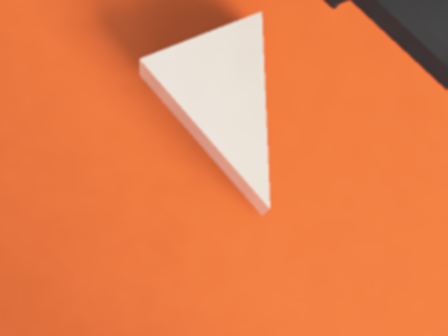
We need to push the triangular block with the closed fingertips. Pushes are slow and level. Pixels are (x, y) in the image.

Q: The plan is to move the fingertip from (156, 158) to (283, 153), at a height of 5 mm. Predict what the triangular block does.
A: It slides, and turns counterclockwise by about 40° (seen from above).
